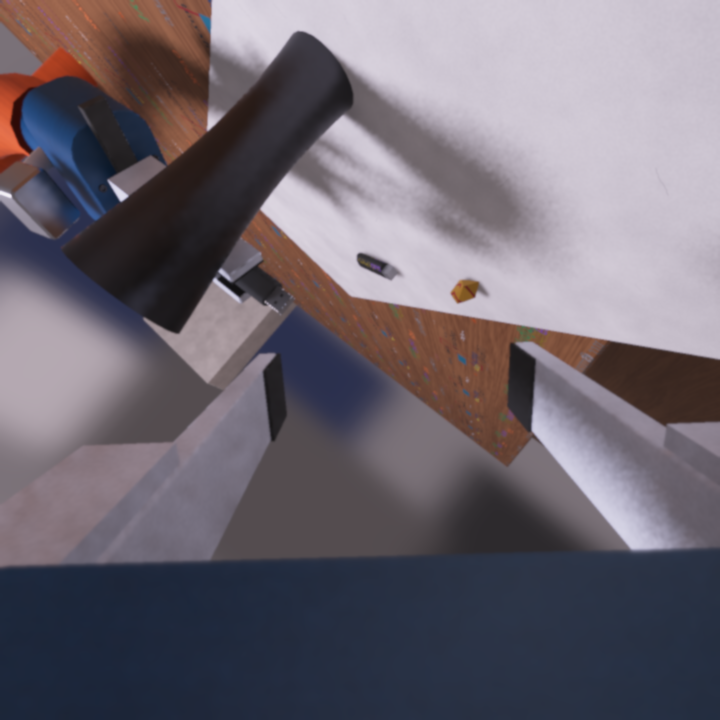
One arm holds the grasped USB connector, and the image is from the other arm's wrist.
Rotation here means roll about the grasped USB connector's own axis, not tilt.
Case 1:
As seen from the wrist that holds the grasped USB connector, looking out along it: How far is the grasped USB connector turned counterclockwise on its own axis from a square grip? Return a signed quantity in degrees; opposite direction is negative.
-18
